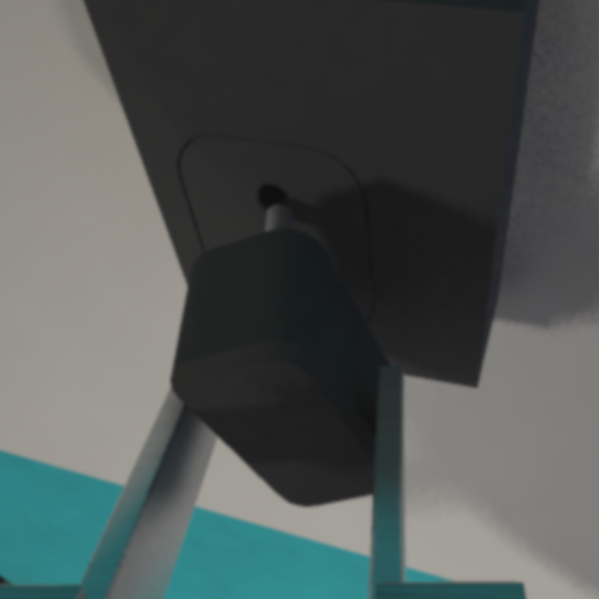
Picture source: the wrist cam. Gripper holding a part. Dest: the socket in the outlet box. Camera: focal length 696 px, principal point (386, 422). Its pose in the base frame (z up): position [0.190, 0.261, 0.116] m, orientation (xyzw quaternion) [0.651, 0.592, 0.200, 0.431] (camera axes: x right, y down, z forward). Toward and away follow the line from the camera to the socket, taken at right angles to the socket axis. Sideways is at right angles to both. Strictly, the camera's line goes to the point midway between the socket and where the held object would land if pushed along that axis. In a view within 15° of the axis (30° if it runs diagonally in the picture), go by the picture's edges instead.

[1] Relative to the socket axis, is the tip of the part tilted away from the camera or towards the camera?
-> away
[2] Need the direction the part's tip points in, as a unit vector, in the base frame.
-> [-0.06, -0.27, -0.96]
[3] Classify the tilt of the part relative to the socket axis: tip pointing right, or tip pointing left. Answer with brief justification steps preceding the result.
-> Tip at (304, 254)
30 mm back along its center line: (297, 388)
If it were straight, that would be at (243, 384)
The difference has a component of 49.6 px right
At about 6.61 px/mm, that's 49.6 / 6.61 = 7.5 mm
Its back end leans asin(7.5 / 30) = 14° that way, so its tip points left
So: left
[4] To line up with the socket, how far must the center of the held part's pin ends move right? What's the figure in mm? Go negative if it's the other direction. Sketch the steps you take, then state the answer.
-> Tip at (304, 254), socket at (281, 244)
Gap along the axis ≈ 1.6 mm
Pushed straight in, it lands at (307, 248)
Its miss has a component of 25.2 px right
Scale that way ≈ 5.73 px/mm
Offset = 25.2 / 5.73 = 4.4 mm
So: -4.4
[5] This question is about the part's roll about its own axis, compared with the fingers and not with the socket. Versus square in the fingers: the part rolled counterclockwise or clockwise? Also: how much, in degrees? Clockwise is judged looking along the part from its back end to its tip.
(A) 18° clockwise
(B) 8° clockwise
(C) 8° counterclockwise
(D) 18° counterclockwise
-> D
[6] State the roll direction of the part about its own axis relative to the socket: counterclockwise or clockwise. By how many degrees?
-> 18° counterclockwise
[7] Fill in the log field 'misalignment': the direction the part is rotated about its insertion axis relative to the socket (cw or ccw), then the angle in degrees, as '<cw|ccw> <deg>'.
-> ccw 18
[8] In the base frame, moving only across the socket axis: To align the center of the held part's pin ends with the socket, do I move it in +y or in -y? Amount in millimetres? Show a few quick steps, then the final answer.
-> Move right ≈ -4.4 mm, along [0.62, 0.79, 0.00]
Move away from the camera ≈ 2.1 mm, along [0.79, -0.62, 0.00]
y: -4.4 × 0.79 + 2.1 × -0.62 = -4.8 mm
So: 4.8 mm -y
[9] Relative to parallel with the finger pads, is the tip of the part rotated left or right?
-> left
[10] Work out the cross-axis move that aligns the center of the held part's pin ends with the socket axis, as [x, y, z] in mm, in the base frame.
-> [-1.0, -4.8, 0.0]
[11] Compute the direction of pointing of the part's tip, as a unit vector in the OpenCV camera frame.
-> [-0.03, -0.82, 0.57]
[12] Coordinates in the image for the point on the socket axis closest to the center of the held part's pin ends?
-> (278, 250)
